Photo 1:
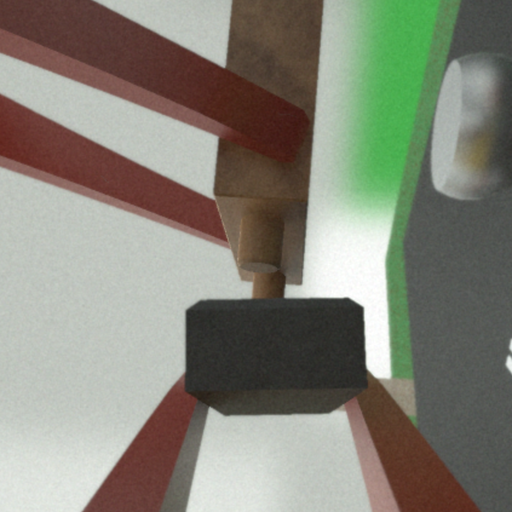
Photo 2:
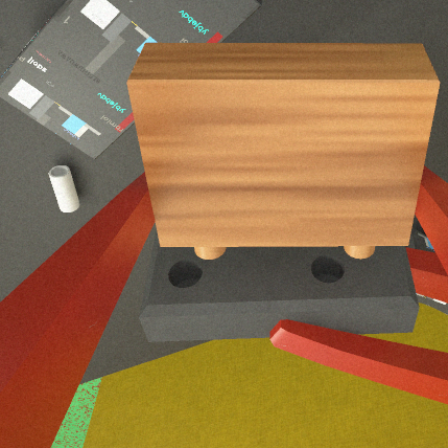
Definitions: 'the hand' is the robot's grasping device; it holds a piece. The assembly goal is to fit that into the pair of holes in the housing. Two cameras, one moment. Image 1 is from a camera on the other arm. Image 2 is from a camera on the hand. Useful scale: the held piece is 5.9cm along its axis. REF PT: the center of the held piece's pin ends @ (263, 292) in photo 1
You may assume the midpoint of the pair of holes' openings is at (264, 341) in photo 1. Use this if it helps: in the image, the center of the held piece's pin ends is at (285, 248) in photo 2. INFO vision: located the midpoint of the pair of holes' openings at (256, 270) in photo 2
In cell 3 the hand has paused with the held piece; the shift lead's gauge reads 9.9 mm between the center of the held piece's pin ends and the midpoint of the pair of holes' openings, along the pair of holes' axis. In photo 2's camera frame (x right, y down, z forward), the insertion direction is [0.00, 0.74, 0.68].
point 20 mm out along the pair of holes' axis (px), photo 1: (263, 260)
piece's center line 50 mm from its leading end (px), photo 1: (280, 89)
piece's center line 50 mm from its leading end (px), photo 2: (284, 94)
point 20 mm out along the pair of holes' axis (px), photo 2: (252, 227)
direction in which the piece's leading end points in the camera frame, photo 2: [-0.01, 0.80, 0.60]
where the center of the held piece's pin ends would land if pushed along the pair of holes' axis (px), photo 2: (285, 269)
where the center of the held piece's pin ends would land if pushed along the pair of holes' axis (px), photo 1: (264, 334)

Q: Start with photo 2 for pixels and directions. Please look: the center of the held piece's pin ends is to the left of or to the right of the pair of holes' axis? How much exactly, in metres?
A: right, 0.0084 m

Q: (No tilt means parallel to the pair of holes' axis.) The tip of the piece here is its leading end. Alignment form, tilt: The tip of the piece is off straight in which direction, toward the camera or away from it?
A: The tip is off straight by 6° toward the camera.

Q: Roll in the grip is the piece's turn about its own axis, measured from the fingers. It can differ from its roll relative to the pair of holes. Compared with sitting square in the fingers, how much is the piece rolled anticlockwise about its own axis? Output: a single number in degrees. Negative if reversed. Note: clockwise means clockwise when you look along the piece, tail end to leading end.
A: -1

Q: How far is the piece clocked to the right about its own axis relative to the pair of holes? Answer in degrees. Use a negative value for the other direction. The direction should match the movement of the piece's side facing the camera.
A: -1

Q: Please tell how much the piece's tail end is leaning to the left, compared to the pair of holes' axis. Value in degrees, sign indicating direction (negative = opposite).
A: -1
